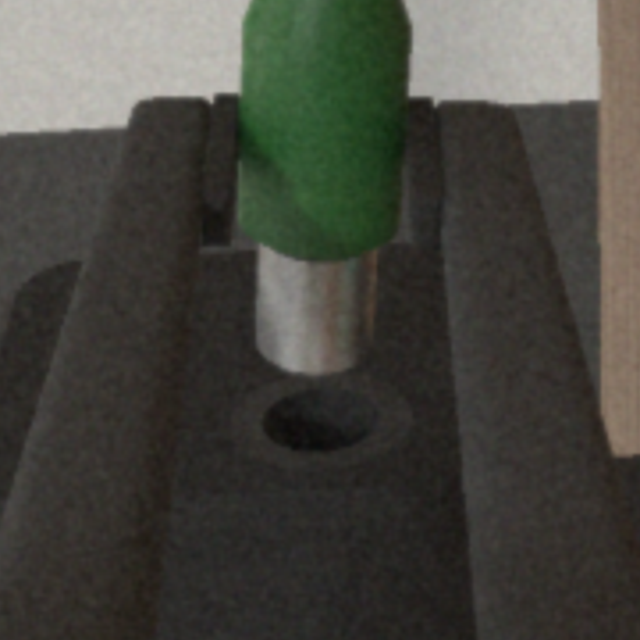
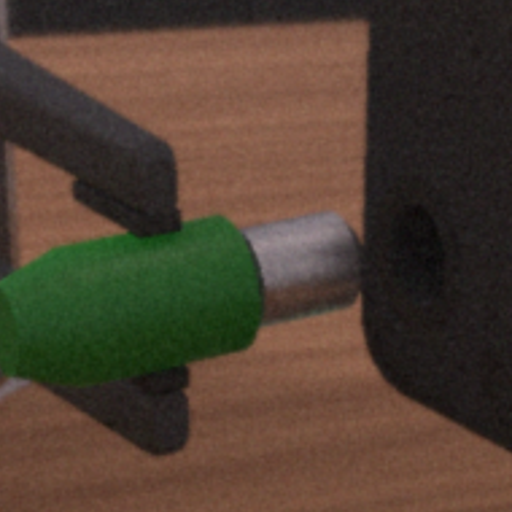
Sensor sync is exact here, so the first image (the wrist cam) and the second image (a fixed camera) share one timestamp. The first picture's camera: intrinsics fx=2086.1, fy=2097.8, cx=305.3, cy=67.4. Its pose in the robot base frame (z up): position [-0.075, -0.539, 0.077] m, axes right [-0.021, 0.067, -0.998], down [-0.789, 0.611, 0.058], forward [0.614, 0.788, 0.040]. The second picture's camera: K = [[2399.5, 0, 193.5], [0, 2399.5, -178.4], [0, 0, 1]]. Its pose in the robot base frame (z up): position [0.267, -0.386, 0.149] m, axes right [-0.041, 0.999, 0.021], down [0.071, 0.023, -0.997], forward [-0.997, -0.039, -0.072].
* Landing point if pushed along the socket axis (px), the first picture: (319, 428)
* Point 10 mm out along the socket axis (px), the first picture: (313, 322)
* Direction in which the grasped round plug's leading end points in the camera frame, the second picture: [0.91, -0.11, 0.41]
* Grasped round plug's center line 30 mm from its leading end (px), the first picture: (326, 45)

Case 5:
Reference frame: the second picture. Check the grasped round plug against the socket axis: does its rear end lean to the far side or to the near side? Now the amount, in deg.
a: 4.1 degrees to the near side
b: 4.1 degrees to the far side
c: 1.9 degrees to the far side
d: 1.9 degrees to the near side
b

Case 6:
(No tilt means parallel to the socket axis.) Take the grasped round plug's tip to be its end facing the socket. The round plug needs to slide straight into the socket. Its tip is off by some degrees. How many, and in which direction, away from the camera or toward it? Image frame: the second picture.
4.1 degrees, toward the camera.
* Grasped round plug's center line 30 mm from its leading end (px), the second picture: (85, 313)
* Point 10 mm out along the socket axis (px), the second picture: (335, 263)
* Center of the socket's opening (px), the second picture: (416, 254)
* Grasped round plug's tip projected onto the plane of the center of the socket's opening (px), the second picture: (409, 250)
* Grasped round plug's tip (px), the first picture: (313, 355)

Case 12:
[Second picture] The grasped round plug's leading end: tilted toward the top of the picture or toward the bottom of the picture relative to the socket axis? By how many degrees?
Up, 4.9 degrees
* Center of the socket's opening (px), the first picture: (320, 419)
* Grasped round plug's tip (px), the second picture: (349, 256)
